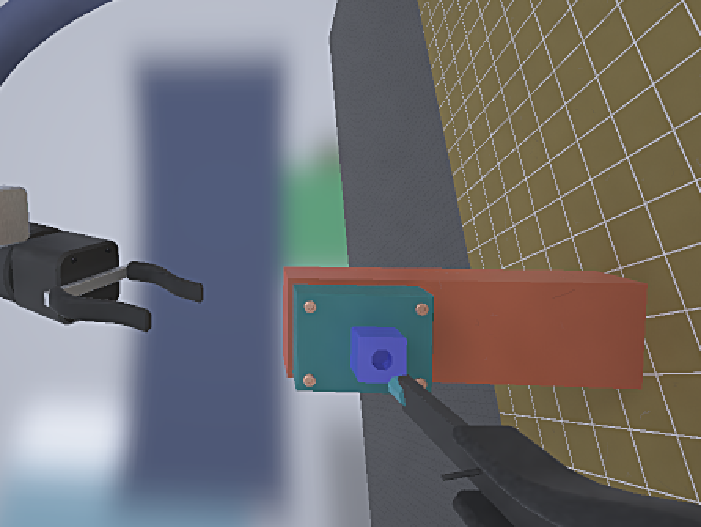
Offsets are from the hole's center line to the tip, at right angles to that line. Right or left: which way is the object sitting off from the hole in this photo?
left

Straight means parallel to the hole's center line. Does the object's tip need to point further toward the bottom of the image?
No

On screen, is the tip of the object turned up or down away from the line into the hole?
down

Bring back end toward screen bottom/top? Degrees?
Toward screen bottom, 4°

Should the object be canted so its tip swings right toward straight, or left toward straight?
Right
